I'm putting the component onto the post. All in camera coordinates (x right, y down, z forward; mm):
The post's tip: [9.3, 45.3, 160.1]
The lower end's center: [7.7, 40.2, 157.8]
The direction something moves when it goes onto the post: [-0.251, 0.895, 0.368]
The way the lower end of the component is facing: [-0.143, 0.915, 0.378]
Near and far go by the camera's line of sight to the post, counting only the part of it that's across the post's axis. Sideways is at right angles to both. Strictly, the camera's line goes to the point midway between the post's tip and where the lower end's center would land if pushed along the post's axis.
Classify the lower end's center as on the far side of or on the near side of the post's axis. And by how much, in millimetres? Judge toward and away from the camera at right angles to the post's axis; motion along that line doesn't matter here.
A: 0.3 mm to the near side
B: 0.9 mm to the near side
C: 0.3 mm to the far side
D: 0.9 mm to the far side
B
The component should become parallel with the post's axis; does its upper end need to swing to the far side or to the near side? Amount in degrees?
Far side, 2°
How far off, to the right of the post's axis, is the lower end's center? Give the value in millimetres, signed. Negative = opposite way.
-2.8
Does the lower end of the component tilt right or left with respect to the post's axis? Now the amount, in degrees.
Right, 6°
